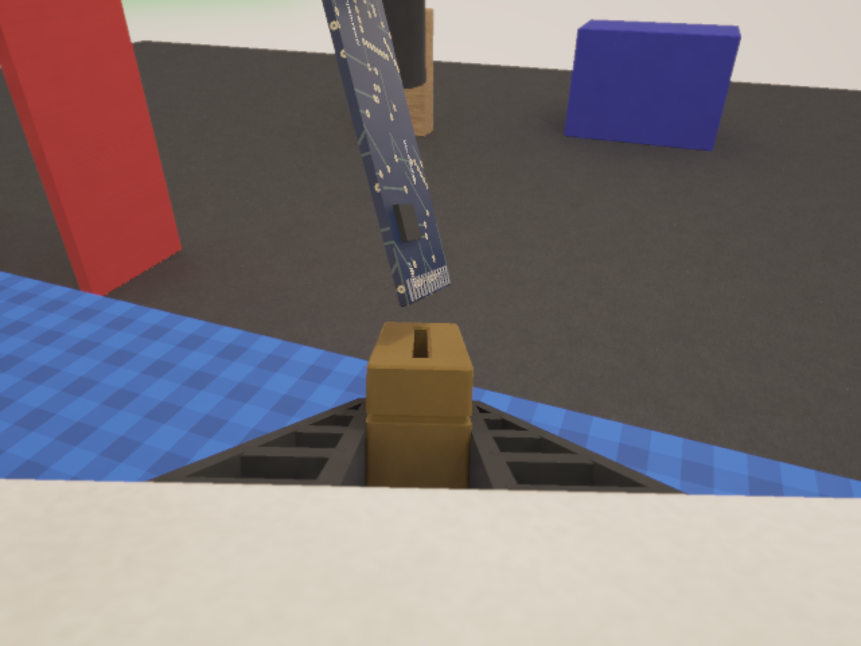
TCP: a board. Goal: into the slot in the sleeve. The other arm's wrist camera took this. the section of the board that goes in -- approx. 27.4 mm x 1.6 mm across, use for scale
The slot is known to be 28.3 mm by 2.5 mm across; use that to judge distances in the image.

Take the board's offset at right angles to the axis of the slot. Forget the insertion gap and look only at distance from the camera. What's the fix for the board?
Move it toward the camera.
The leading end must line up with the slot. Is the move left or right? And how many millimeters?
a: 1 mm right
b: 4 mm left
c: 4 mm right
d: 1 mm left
d
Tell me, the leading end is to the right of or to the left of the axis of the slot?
Right
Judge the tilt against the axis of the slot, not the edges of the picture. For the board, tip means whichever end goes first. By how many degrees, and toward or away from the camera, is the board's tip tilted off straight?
2.0 degrees, toward the camera.
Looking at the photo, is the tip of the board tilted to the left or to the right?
To the right.
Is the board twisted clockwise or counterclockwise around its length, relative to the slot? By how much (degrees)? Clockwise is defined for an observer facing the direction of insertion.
17.1° clockwise
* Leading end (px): (429, 294)
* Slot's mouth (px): (420, 340)
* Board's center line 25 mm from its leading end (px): (394, 157)
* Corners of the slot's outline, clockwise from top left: (414, 326), (427, 327), (428, 357), (411, 357)
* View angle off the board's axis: 86.1°
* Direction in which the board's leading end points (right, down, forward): [0.24, 0.96, 0.12]
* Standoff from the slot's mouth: 7 mm
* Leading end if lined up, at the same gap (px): (421, 299)
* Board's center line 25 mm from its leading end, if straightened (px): (432, 151)
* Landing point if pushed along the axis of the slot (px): (427, 333)
